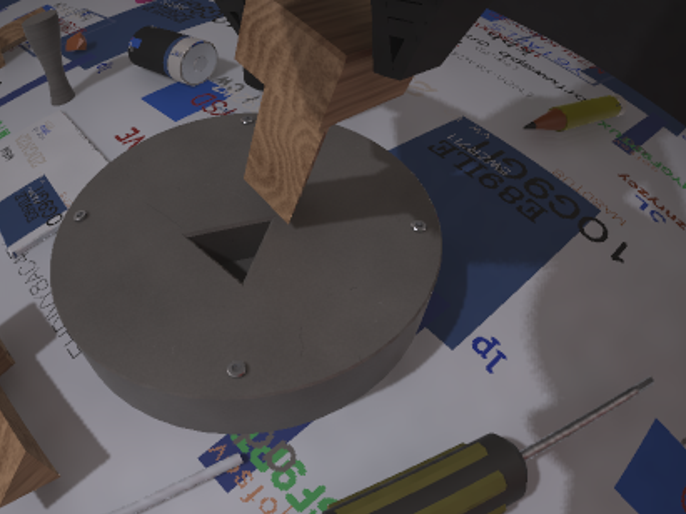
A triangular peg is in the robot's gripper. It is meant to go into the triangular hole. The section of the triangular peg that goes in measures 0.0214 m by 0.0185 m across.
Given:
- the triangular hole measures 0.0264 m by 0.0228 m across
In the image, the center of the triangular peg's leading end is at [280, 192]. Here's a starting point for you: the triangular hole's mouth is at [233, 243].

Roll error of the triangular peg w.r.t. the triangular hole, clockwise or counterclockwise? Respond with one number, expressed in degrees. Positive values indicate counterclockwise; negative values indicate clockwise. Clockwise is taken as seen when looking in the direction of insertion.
-1
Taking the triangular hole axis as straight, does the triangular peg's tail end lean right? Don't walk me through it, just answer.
Yes
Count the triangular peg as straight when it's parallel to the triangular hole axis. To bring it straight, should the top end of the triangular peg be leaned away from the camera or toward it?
Lean it 13 degrees away from the camera.
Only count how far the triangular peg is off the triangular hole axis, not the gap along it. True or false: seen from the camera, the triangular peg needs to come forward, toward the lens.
True
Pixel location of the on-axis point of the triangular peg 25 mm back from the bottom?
[298, 138]
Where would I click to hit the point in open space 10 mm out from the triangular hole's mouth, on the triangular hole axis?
[230, 219]
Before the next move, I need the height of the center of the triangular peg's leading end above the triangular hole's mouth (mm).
6
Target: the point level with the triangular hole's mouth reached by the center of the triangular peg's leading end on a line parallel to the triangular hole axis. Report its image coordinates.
[280, 206]
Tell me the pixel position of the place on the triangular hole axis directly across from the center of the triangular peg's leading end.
[231, 229]
